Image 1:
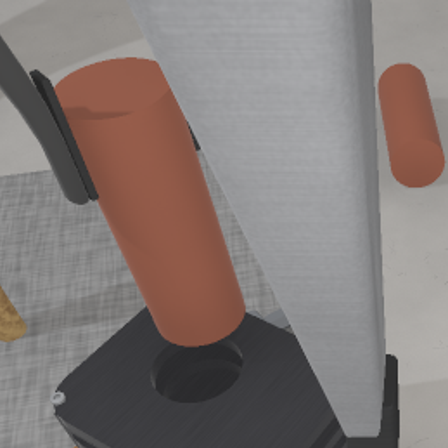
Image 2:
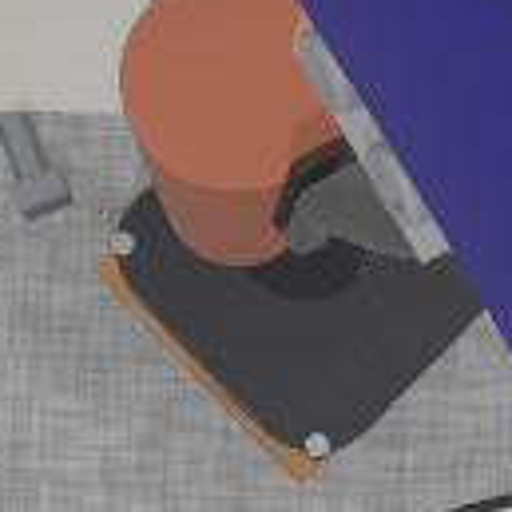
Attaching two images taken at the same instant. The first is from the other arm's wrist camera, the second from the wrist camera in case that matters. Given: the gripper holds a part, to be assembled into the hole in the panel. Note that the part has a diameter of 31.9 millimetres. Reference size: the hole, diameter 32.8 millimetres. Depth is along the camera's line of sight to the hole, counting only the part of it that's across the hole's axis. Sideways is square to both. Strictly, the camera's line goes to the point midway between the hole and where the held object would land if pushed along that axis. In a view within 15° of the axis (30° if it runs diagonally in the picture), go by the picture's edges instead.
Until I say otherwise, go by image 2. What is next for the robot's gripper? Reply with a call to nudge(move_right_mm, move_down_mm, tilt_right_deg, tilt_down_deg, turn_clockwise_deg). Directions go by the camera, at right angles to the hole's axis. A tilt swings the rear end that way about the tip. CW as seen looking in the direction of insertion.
nudge(14.9, 5.7, 2, -2, 0)
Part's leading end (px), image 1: (201, 313)
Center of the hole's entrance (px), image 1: (197, 367)
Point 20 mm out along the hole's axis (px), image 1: (181, 328)
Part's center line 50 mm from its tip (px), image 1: (154, 195)
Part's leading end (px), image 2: (238, 191)
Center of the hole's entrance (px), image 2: (305, 226)
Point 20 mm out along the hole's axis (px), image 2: (314, 208)
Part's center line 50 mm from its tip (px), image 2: (237, 134)
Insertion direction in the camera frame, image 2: [0.04, 0.17, 0.98]
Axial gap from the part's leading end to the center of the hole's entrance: 10.7 mm
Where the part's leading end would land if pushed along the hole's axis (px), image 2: (237, 201)
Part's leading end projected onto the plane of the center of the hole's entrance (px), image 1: (208, 334)
